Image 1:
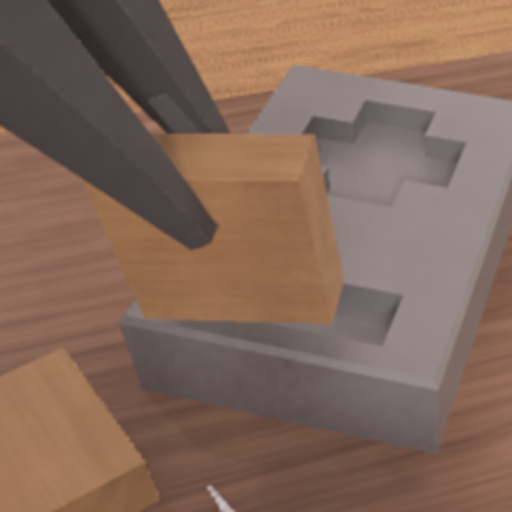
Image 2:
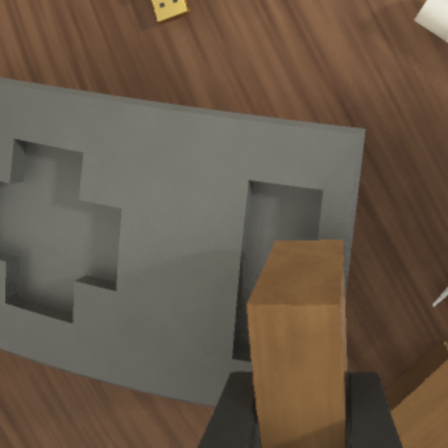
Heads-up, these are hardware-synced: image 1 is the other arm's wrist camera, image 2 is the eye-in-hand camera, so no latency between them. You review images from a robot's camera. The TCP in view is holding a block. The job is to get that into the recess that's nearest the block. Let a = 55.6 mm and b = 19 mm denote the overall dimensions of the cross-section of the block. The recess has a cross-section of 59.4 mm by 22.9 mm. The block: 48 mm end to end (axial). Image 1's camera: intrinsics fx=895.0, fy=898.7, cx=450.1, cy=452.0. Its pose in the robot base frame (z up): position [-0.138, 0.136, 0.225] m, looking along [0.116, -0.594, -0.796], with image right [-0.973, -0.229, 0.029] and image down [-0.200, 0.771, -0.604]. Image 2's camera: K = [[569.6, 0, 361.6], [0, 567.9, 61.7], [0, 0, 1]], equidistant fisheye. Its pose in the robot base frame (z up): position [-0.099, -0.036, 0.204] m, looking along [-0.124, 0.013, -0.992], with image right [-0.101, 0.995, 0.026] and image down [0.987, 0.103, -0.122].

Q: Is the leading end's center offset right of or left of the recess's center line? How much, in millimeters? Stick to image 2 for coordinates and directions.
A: right, 15 mm
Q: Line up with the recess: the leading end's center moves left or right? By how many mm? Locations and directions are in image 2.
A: left, 15 mm
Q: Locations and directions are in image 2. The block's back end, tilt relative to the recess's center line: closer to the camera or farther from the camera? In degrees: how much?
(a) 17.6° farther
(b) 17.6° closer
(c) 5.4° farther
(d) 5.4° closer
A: c
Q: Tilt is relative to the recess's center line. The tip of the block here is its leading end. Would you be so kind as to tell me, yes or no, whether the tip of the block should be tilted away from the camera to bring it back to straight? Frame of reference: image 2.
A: Yes
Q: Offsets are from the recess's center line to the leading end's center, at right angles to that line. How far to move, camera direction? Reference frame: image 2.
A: 8 mm toward the camera.
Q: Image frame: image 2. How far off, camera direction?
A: 8 mm too far from the camera.
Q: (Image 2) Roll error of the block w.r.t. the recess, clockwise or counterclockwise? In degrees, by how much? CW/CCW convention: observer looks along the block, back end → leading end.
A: counterclockwise, 8.0°
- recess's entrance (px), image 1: (300, 301)
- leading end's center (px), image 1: (245, 299)
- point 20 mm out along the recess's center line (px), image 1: (293, 250)
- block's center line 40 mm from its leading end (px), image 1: (207, 181)
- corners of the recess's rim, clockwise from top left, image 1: (224, 259), (403, 295), (382, 346), (195, 308)
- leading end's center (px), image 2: (313, 328)
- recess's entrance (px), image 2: (275, 278)
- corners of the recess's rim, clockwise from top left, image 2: (248, 180), (323, 189), (303, 369), (232, 359)
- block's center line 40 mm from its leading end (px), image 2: (303, 399)
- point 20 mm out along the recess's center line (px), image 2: (266, 296)
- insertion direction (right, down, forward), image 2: [-0.03, 0.12, 0.99]
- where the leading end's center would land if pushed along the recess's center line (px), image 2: (315, 317)
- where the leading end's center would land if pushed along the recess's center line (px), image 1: (250, 324)
